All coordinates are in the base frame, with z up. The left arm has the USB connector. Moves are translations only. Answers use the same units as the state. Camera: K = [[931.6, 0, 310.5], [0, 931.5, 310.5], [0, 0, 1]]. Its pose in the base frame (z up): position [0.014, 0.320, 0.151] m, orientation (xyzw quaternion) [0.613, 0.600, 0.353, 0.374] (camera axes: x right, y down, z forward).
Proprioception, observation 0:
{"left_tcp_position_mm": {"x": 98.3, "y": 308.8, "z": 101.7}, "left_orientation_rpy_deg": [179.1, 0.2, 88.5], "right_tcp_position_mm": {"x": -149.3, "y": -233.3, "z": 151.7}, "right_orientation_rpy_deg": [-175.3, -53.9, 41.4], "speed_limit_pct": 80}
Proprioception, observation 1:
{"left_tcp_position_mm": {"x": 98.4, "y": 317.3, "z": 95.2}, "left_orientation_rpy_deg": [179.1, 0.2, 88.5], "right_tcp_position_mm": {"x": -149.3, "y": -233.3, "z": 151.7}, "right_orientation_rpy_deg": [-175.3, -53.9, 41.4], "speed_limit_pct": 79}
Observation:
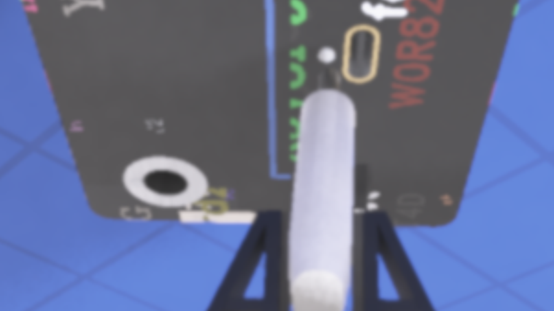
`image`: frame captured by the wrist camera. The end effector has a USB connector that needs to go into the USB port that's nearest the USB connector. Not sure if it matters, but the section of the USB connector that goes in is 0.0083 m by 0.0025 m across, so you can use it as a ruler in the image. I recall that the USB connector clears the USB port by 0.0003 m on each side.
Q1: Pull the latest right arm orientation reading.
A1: [-175.3, -53.9, 41.4]
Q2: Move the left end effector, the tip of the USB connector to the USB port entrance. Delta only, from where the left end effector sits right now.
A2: {"x": 0.1, "y": 4.0, "z": -6.9}
